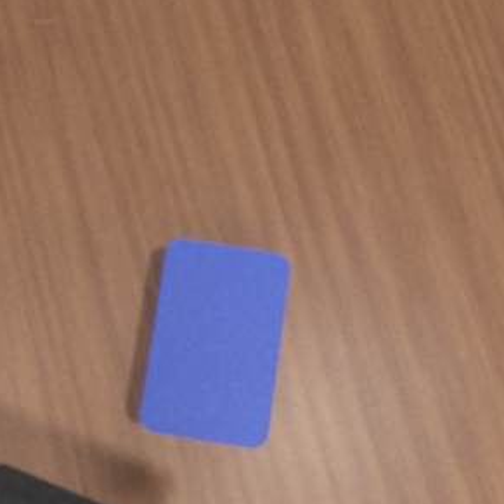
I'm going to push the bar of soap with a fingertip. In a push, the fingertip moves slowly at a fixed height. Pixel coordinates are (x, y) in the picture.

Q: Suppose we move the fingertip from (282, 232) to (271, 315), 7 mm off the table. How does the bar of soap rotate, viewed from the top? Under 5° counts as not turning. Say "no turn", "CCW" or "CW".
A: CW
